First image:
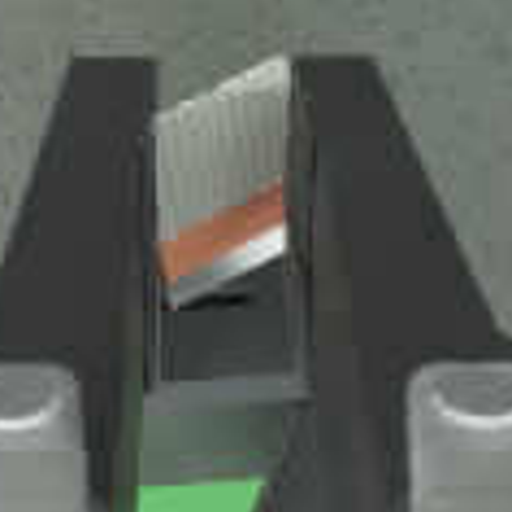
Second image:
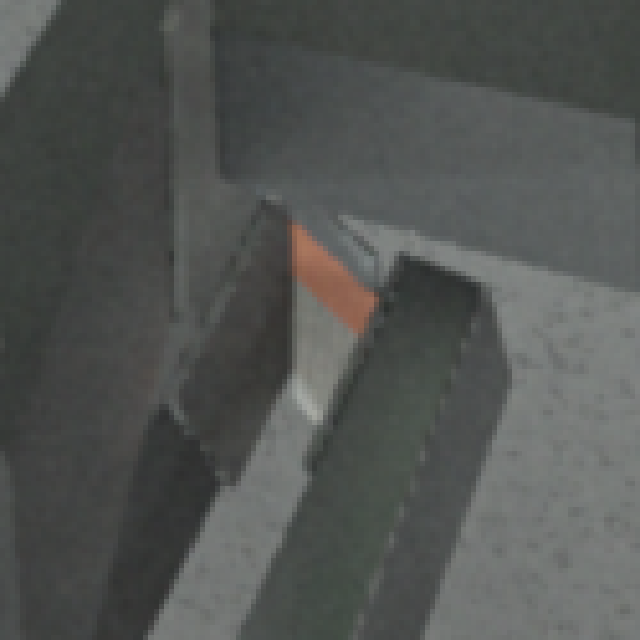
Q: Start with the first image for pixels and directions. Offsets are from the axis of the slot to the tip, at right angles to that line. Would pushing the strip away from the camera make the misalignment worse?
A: No
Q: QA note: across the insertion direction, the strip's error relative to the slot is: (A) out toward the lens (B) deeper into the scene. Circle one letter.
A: A
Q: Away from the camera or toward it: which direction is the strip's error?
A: Toward the camera.
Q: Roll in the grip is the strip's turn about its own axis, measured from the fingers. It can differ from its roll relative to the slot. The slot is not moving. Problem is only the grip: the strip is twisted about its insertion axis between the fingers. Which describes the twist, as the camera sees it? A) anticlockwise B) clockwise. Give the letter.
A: A
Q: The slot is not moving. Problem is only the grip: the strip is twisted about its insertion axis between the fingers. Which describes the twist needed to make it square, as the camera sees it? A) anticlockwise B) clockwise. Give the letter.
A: B
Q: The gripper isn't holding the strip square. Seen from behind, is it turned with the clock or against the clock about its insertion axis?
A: It's turned against the clock.
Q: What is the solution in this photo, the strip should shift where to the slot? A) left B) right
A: A
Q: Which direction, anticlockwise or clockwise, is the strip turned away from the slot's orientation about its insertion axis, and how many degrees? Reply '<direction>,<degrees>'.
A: anticlockwise,27.1
